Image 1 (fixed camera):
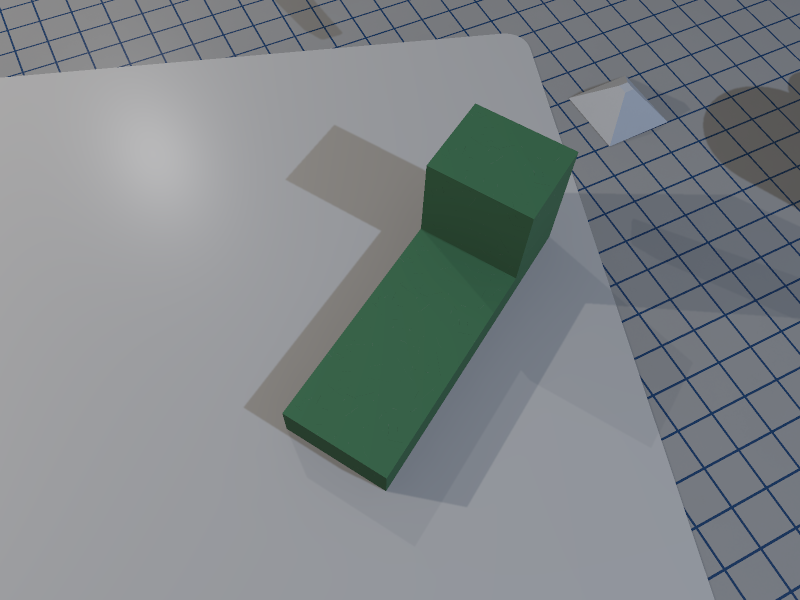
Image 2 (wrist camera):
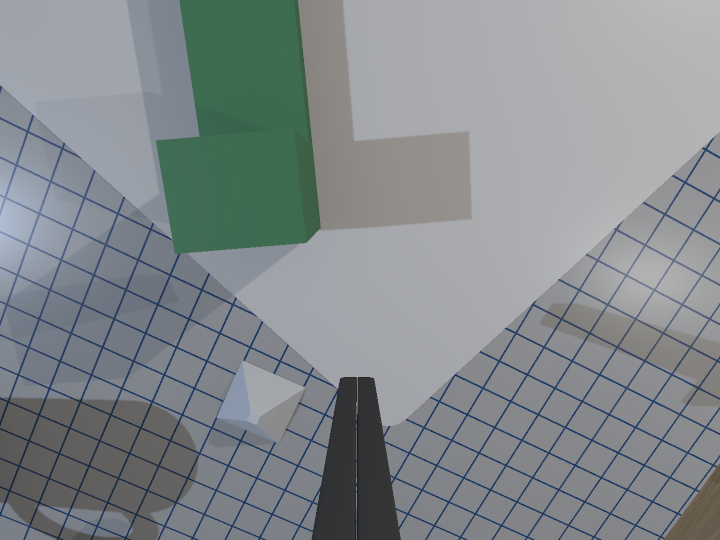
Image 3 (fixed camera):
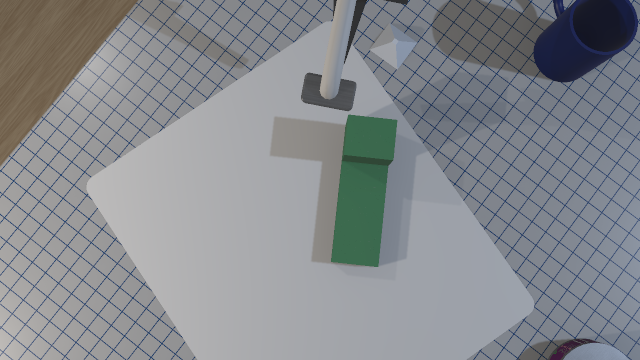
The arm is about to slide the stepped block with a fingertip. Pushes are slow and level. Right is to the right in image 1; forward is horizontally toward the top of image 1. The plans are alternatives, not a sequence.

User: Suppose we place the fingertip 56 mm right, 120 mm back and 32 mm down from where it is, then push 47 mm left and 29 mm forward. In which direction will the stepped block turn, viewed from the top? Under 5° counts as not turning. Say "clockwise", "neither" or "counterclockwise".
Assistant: counterclockwise

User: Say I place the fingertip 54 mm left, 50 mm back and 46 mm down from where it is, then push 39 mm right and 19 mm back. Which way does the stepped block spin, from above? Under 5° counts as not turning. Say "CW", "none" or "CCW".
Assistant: CW

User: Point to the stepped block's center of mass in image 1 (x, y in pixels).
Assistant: (456, 265)

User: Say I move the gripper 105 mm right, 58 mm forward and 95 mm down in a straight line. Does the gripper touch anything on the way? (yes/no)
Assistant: yes

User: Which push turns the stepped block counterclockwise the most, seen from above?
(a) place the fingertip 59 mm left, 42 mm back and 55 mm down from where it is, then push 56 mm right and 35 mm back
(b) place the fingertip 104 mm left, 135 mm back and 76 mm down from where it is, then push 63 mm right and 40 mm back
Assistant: (b)

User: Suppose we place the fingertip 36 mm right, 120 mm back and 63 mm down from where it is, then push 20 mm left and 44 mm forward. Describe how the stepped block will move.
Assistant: It slides, and turns counterclockwise by about 15° (seen from above).

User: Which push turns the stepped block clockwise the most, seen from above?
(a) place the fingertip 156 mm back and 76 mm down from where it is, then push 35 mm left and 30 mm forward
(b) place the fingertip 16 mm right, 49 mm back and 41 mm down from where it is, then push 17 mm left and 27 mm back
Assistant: (a)

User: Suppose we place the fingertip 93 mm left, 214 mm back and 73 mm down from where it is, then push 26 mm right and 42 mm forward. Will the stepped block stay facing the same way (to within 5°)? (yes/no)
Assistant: yes

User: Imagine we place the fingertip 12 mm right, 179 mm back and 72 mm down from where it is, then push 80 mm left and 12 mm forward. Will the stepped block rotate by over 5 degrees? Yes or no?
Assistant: Yes
